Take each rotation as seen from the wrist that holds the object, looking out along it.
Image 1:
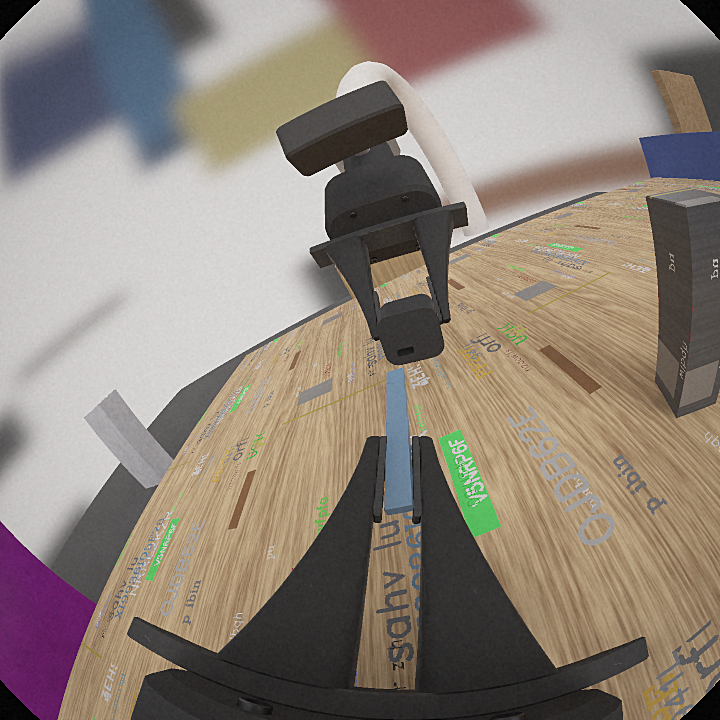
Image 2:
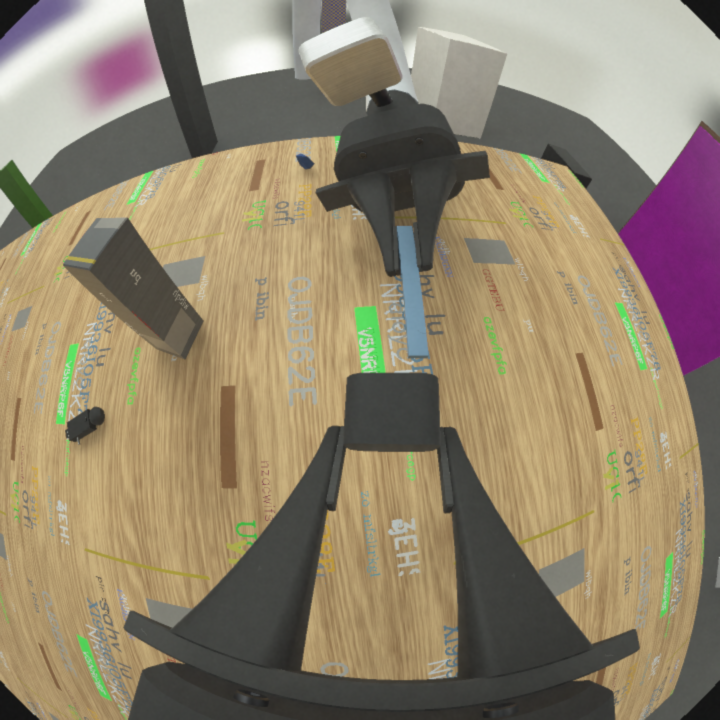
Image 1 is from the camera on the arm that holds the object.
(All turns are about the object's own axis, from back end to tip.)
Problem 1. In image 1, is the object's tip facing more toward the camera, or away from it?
away
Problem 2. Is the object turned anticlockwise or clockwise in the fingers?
anticlockwise
